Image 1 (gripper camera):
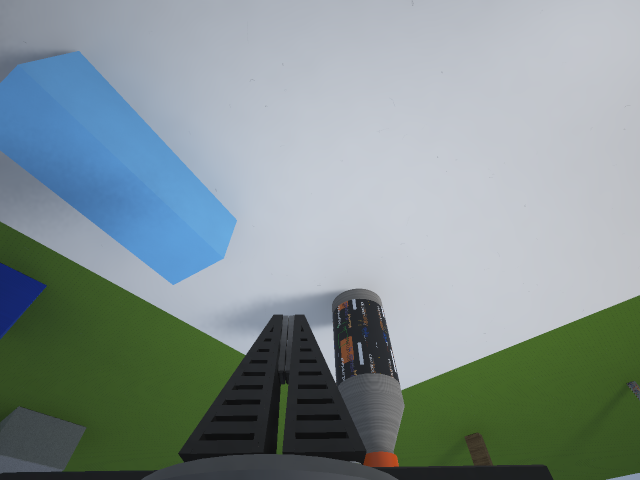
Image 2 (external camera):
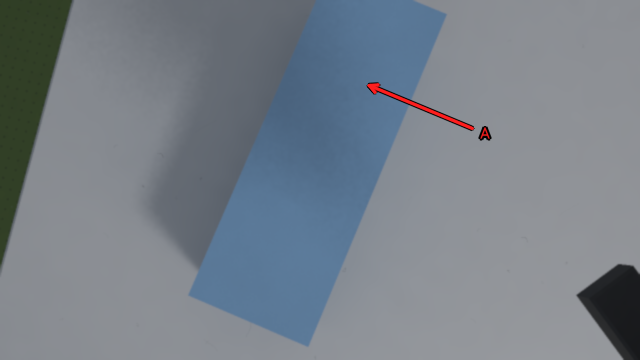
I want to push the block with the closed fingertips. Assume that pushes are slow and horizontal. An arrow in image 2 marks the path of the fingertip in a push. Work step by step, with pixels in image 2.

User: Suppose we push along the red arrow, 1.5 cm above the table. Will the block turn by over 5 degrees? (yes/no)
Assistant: Center of mass: (319, 159)
Path: (472, 128) to (369, 85)
Looking along the push, its line passes 4.5 cm right of the center of mass.
Pushing on the right turns it counterclockwise.
Answer: yes
